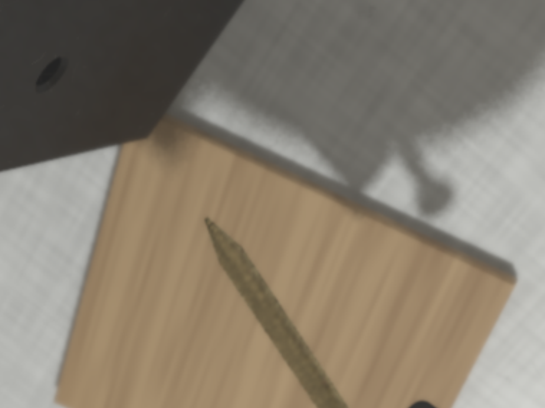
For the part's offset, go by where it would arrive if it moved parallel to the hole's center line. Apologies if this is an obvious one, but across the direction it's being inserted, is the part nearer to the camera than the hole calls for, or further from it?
nearer
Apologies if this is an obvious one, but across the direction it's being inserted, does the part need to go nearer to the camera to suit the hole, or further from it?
further
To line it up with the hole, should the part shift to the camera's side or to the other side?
the other side
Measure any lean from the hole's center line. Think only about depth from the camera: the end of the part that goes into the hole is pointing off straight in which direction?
Toward the camera
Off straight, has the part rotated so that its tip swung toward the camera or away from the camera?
Toward the camera
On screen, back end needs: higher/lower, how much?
Higher, 14°
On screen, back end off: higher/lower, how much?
Lower, 14°
